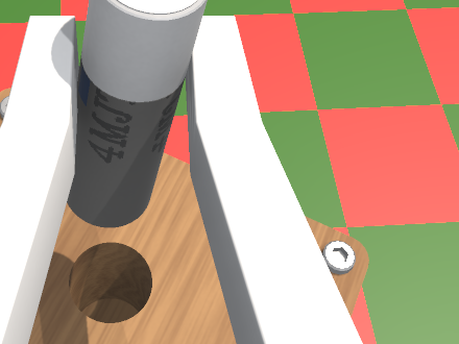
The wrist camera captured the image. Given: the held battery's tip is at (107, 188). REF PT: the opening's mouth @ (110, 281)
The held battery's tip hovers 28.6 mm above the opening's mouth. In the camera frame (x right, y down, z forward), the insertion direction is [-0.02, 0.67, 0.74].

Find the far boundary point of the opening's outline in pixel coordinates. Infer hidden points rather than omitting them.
(111, 242)

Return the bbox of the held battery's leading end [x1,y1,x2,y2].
[63, 150, 150, 228]

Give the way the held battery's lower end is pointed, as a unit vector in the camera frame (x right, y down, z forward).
[-0.13, 0.69, 0.72]

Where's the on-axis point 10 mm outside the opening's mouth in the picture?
(111, 257)

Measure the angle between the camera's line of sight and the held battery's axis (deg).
31

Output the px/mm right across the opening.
5.5

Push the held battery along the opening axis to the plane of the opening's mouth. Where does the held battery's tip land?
(106, 265)

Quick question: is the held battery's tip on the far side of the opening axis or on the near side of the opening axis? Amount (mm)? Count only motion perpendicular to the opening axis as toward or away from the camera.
3.0 mm to the far side

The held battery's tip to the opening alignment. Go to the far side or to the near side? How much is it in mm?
3.0 mm to the near side

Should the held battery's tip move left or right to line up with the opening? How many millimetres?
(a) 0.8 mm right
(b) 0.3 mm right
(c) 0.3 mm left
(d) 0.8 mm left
a

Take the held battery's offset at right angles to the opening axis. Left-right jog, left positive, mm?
-0.8 mm

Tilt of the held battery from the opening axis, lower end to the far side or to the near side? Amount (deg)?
1 degree to the near side

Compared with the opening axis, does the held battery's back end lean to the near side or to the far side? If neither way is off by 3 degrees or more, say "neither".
neither

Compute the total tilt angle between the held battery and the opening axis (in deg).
6
